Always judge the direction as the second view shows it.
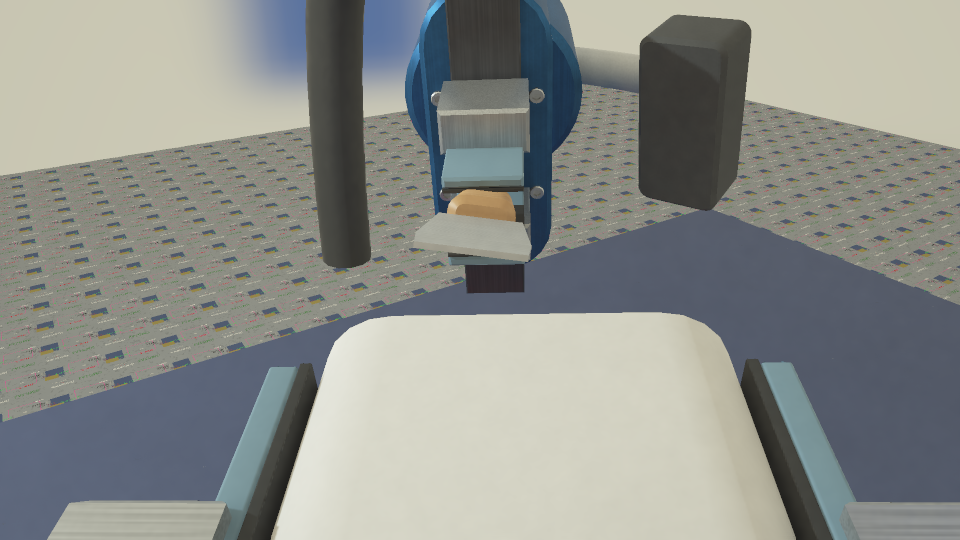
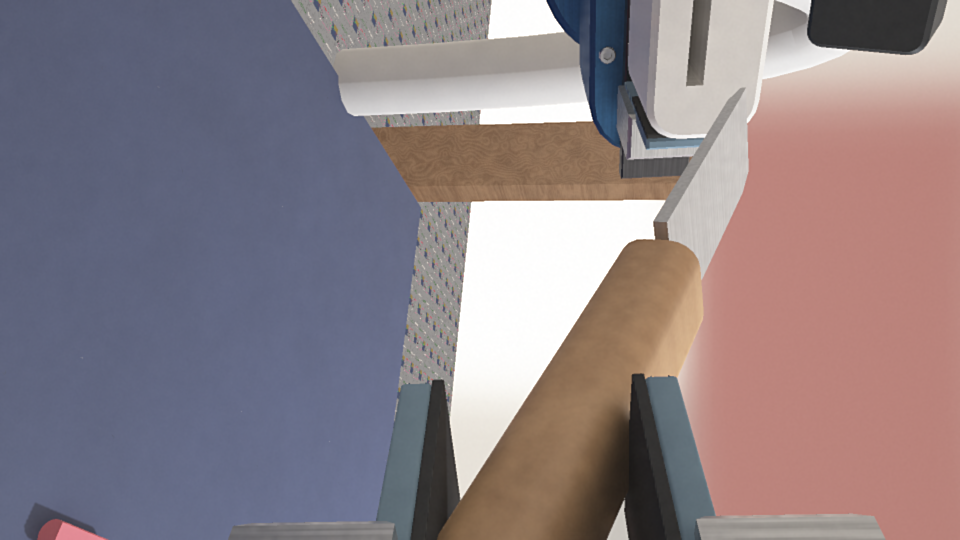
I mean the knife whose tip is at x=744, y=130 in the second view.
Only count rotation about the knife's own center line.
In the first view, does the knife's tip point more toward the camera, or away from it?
toward
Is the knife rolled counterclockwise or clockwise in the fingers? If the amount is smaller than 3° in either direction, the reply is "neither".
counterclockwise
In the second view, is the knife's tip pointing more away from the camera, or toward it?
away
